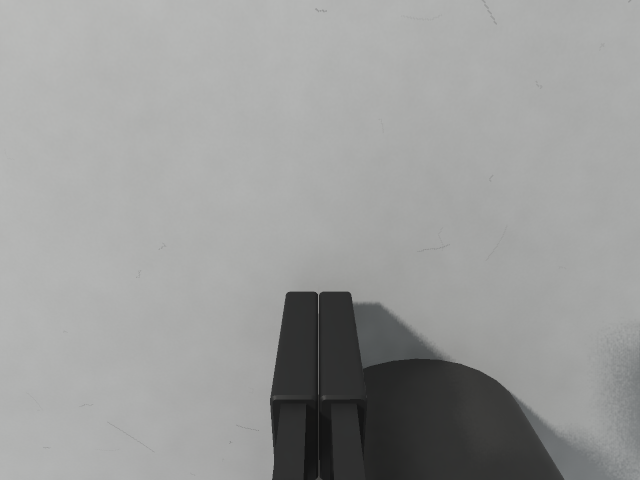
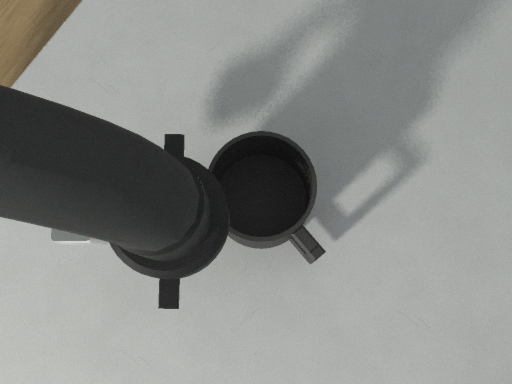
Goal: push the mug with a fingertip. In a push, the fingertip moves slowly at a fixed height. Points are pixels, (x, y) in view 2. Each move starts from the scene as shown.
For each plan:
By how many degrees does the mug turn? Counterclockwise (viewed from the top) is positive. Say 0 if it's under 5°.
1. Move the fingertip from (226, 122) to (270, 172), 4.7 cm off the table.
-23
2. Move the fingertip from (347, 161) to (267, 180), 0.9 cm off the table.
16
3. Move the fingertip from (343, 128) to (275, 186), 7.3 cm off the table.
0
